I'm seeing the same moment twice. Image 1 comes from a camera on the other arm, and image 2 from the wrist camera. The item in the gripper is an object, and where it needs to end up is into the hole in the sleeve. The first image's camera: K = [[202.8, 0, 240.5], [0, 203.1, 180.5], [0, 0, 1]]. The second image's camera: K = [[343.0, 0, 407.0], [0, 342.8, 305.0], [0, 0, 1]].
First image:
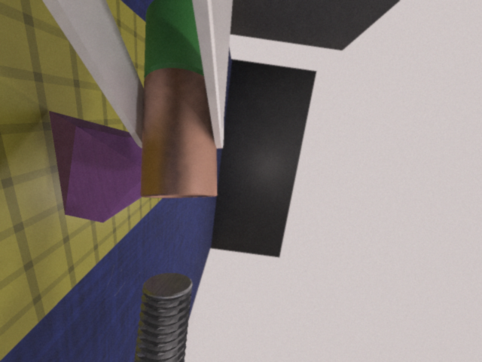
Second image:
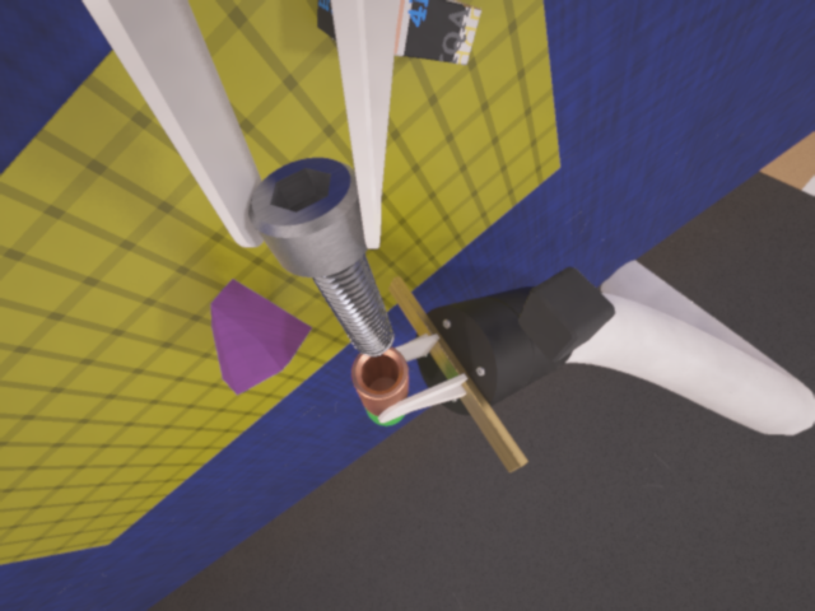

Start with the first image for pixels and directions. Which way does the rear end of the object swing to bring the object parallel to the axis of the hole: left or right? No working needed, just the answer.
Right
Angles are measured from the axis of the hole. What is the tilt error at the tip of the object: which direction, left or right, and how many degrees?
Right, 6°
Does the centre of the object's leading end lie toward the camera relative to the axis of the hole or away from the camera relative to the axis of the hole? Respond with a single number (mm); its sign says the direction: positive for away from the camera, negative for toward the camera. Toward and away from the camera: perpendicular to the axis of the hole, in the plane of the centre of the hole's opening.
-0.4
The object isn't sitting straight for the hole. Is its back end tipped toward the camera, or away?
Away
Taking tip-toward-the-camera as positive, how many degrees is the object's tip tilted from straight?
7 degrees
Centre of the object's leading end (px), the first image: (168, 282)
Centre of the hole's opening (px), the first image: (180, 196)
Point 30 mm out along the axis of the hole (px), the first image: (179, 286)
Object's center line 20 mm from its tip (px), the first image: (161, 343)
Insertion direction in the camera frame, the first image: [-0.02, -0.99, 0.11]
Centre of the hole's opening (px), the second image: (379, 370)
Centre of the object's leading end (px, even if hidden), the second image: (374, 338)
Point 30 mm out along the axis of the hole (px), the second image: (374, 345)
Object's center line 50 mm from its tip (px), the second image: (331, 250)
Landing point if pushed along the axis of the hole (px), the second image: (379, 363)
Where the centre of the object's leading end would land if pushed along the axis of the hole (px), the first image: (170, 196)
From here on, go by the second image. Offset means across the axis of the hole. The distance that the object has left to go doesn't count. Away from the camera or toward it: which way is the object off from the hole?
away
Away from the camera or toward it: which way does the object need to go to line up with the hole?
toward
